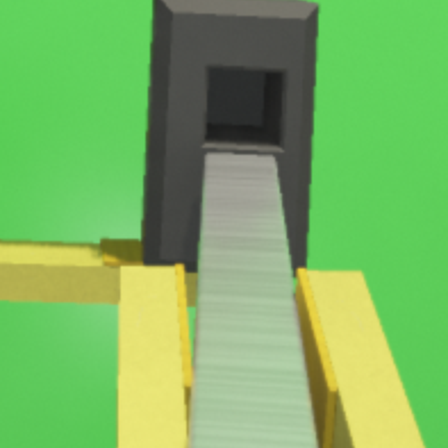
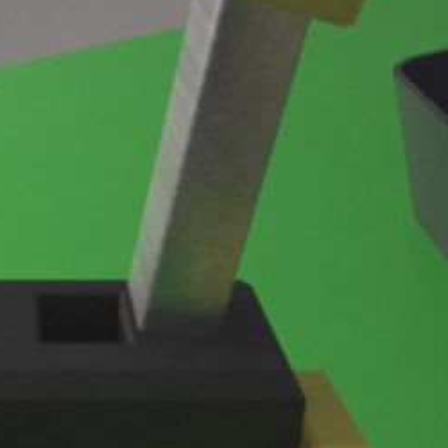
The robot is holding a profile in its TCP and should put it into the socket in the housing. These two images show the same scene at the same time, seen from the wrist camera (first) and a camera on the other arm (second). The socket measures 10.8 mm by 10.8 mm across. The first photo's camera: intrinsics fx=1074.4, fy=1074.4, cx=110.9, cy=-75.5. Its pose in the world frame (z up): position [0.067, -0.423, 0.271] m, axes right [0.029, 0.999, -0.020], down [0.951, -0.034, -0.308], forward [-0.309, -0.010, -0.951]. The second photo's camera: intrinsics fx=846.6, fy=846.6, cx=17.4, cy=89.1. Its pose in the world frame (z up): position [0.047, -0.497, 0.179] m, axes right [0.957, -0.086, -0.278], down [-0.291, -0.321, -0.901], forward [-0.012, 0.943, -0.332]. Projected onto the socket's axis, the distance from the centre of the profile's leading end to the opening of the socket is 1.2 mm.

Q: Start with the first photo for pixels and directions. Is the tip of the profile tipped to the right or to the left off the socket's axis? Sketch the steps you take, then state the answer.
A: Tip at (239, 188)
50 mm back along its center line: (246, 367)
If it were straight, that would be at (295, 301)
The difference has a component of 49.1 px to the left
At about 10.47 px/mm, that's 49.1 / 10.47 = 4.7 mm
Its rear end leans asin(4.7 / 50) = 5° that way, so its tip points to the right
=> Right
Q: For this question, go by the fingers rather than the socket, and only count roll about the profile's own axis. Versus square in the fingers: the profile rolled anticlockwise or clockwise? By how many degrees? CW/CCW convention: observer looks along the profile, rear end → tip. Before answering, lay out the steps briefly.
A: Across its tip, its midline runs from (203, 186) to (274, 190)
Square in the fingers, that would run from (203, 186) to (274, 190)
So it's rolled about 0°
=> 0°
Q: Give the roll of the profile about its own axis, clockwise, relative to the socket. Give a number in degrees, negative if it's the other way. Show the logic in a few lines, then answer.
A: Across its tip, its midline runs from (203, 186) to (274, 190)
Matched to the socket, that would run from (203, 185) to (274, 191)
So it's rolled about 2° anticlockwise
=> -2
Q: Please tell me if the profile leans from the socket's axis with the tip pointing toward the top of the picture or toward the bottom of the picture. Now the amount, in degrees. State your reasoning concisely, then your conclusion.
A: Tip at (239, 188)
50 mm back along its center line: (246, 367)
If it were straight, that would be at (295, 301)
The difference has a component of 68.8 px toward the bottom of the picture
At about 10.57 px/mm, that's 68.8 / 10.57 = 6.5 mm
Its rear end leans asin(6.5 / 50) = 7° that way, so its tip points toward the top of the picture
=> Up, 7°
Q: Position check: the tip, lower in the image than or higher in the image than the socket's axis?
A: Lower
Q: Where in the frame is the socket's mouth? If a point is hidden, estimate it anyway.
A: (244, 108)
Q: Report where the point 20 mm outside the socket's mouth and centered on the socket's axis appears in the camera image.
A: (262, 130)
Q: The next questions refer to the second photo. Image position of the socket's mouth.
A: (81, 314)
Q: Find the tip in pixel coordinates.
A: (171, 307)
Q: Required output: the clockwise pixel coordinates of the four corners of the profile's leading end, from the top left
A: (127, 279), (201, 286), (220, 338), (138, 330)
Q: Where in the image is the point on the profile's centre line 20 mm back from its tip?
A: (207, 169)
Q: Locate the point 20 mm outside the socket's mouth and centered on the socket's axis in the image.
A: (85, 169)
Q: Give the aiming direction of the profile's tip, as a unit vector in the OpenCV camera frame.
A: [-0.14, 0.91, 0.40]
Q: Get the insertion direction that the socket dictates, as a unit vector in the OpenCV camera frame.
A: [0.00, 0.95, 0.32]
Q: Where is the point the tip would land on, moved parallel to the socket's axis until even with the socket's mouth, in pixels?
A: (171, 316)
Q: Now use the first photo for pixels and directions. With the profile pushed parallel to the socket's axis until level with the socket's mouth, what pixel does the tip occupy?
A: (238, 186)
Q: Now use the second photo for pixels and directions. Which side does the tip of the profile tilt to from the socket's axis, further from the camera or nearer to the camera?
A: Further
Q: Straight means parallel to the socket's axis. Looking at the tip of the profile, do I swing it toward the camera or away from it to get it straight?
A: Toward
